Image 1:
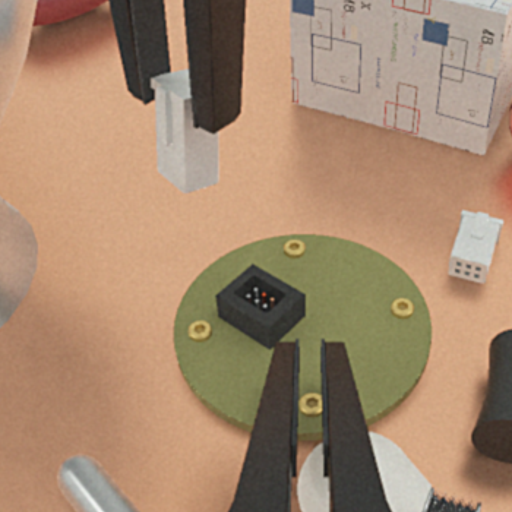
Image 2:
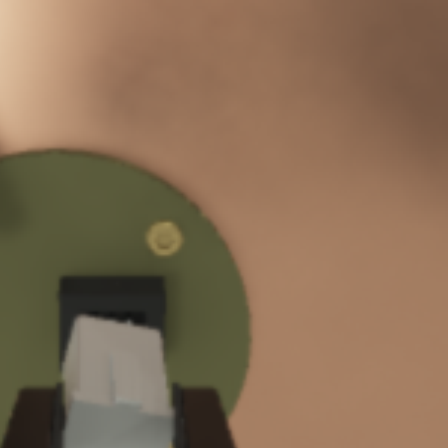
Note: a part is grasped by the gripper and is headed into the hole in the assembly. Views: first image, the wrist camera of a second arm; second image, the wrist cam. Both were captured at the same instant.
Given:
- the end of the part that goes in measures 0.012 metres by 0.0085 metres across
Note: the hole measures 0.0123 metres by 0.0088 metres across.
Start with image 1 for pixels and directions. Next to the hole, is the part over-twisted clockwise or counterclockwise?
clockwise
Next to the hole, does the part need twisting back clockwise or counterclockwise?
counterclockwise
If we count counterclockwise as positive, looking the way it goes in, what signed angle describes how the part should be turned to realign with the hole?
13.7°
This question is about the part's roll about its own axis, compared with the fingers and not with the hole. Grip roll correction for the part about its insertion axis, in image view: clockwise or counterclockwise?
counterclockwise
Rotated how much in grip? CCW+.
-13.9°
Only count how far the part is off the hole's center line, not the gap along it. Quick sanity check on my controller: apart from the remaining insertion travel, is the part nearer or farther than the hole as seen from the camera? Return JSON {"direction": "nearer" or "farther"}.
{"direction": "nearer"}
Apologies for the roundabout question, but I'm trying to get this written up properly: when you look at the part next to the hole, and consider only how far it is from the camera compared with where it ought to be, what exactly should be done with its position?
Move it farther from the camera
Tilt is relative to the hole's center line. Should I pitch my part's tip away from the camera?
Yes.
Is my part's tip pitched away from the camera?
No.
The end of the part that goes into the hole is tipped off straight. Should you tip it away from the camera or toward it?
away
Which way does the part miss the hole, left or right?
left
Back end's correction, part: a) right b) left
b
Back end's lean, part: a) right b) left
a
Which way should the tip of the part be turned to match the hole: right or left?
Right
